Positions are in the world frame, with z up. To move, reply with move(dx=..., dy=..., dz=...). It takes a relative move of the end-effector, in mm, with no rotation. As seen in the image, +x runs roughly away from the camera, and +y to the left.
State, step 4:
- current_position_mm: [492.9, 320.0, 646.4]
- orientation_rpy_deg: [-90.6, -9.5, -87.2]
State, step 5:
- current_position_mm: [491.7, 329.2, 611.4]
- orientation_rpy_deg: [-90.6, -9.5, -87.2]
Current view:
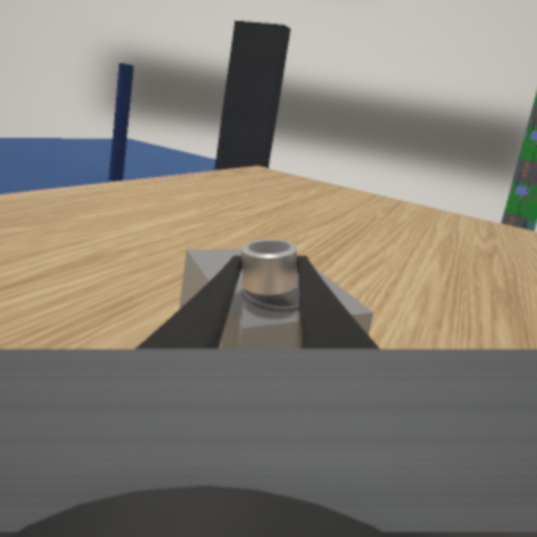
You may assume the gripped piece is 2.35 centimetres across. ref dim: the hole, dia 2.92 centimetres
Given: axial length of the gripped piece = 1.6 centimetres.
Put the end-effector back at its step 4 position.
move(dx=1.2, dy=-9.2, dz=35.0)

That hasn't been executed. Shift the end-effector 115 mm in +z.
move(dx=0.0, dy=0.0, dz=115.0)
